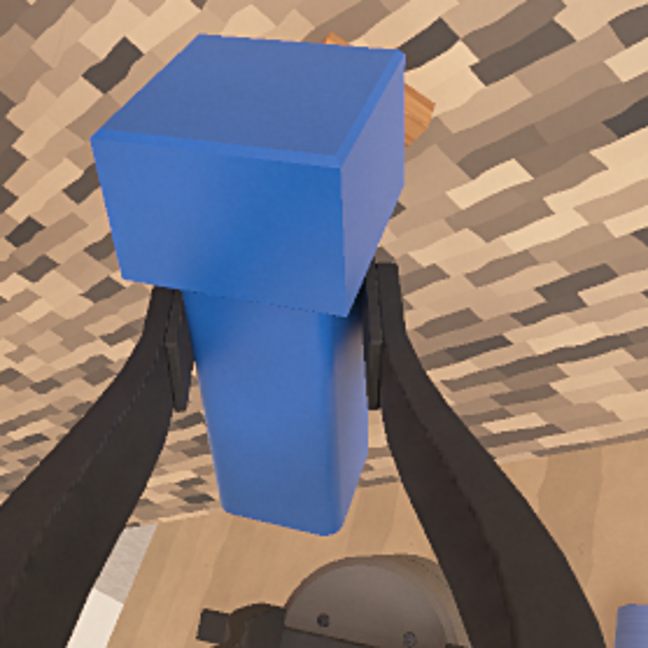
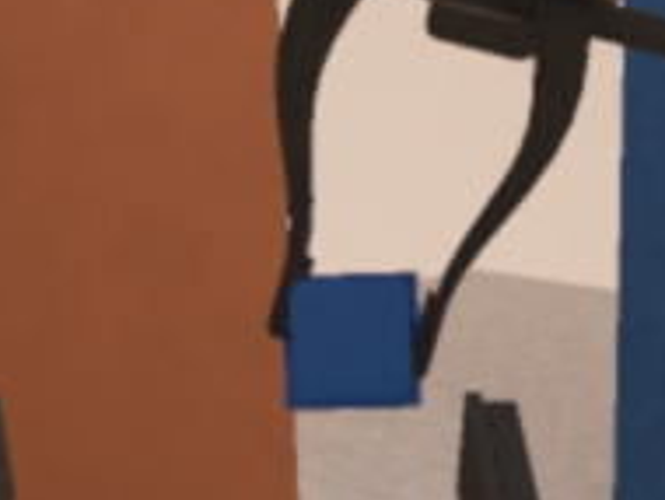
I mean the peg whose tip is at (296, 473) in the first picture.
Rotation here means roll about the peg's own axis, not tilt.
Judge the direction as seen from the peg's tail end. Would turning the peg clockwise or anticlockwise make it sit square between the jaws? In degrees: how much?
Anticlockwise, 18°
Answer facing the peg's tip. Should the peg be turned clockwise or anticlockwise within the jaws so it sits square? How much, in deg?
Clockwise, 18°
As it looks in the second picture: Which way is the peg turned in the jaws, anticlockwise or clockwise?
Anticlockwise
